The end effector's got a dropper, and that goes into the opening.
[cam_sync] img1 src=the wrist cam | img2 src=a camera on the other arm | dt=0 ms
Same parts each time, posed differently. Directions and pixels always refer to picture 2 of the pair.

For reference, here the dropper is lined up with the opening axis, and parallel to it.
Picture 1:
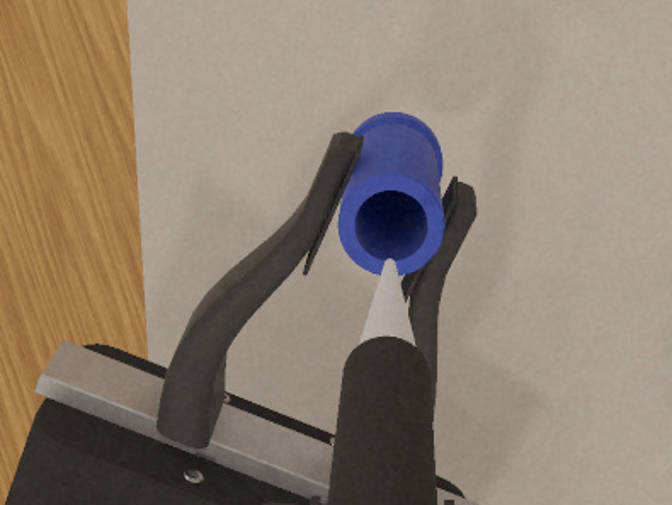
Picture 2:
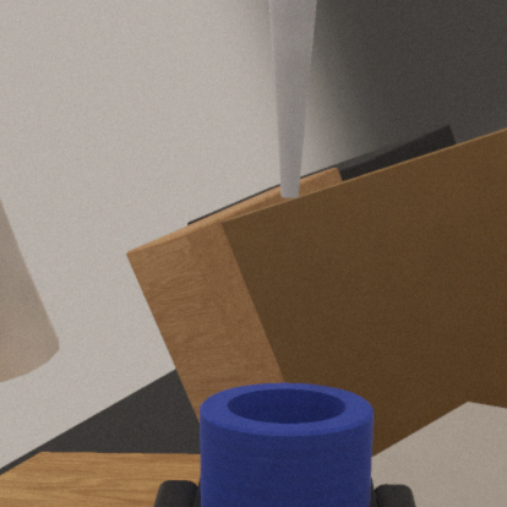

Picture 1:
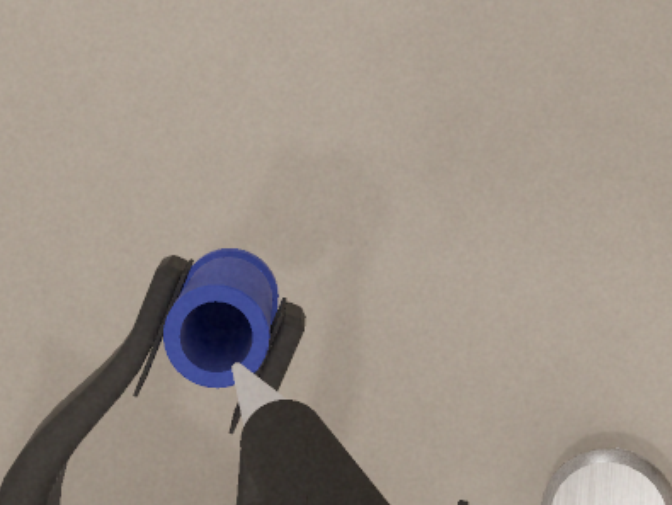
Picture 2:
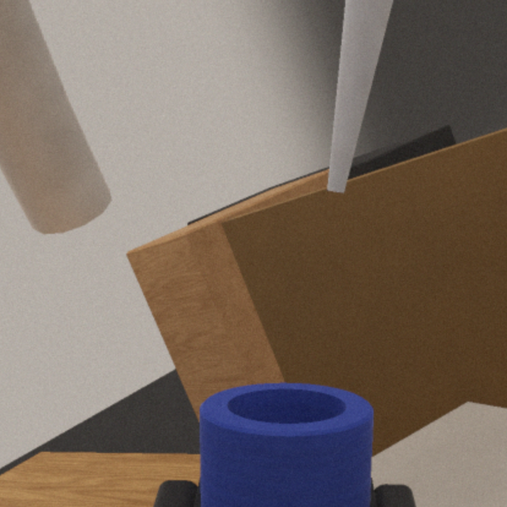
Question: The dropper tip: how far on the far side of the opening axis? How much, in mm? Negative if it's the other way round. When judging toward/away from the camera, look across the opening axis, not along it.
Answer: 1

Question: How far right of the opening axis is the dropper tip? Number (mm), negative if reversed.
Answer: 6

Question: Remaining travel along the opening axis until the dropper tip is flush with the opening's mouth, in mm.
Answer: 27 mm

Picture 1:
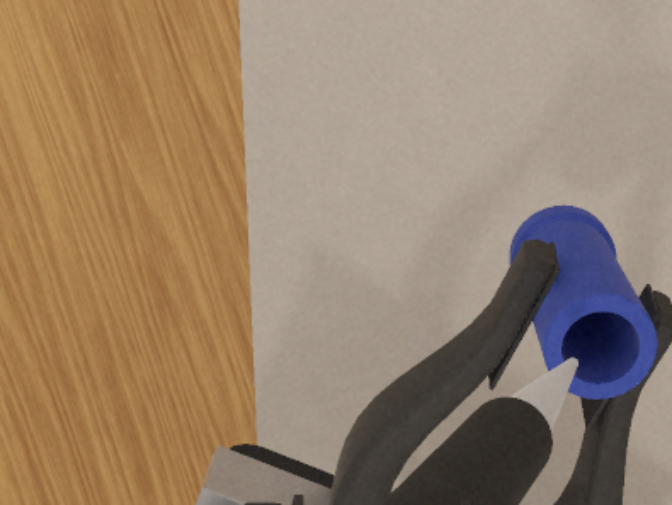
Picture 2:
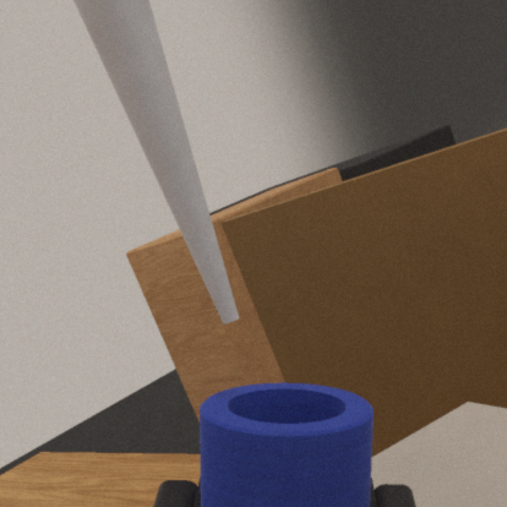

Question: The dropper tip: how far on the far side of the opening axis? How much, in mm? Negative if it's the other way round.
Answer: -1

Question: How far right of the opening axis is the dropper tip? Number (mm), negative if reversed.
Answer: -7

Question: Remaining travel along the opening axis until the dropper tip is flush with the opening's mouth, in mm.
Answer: 11 mm
